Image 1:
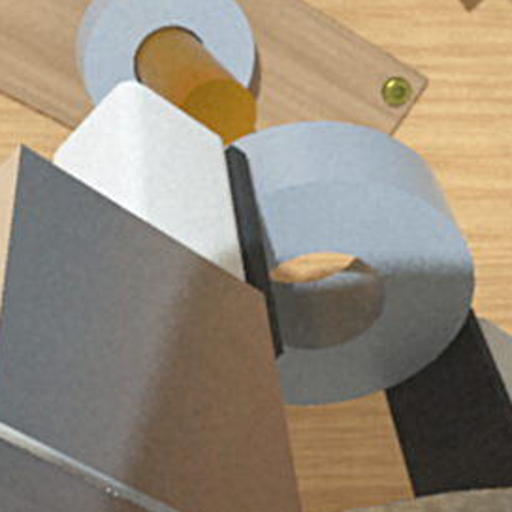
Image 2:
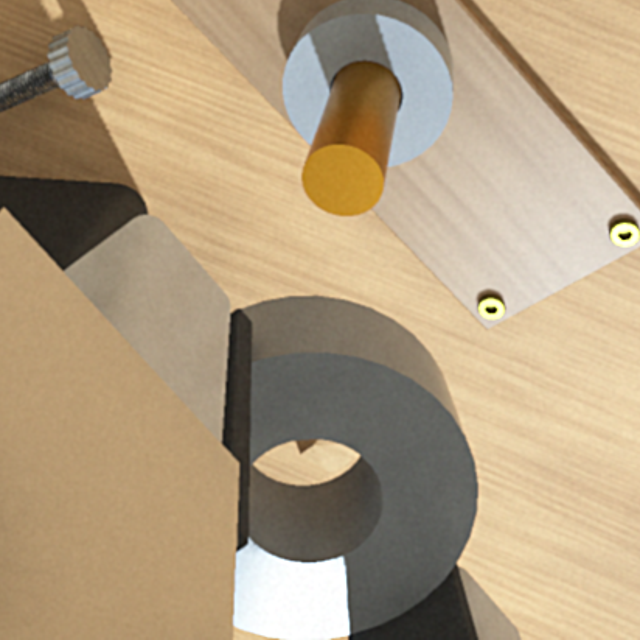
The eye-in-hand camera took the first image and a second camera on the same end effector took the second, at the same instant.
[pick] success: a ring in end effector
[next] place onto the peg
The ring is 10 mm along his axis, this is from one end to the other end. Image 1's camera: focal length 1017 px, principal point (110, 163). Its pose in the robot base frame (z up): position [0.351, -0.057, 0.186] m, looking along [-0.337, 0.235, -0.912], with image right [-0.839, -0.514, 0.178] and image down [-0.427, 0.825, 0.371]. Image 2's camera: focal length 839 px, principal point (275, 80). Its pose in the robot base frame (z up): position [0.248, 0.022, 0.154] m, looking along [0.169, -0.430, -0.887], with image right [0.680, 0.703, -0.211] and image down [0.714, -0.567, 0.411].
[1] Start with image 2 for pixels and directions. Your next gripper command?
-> Tilt the ring's tail end 11° left and 13° farther from the camera, pivoting on its leading end. Shift the ring 3 mm left and 2 mm closer to the camera. Then slide it straight on.
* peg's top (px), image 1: (217, 118)
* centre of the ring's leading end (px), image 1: (302, 237)
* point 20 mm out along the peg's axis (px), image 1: (257, 167)
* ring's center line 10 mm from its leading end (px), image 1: (317, 300)
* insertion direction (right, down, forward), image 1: [-0.18, -0.37, 0.91]
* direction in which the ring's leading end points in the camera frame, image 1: [0.00, -0.58, 0.81]
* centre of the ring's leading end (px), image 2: (304, 429)
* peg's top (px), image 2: (342, 181)
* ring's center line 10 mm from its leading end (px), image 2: (309, 499)
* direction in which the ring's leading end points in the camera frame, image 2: [-0.02, -0.25, 0.97]
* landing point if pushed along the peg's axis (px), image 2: (357, 198)
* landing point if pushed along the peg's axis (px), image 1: (198, 107)
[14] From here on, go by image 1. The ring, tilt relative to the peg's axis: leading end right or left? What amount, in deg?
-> right, 10°
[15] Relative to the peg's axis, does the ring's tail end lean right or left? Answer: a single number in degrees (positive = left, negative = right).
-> 10
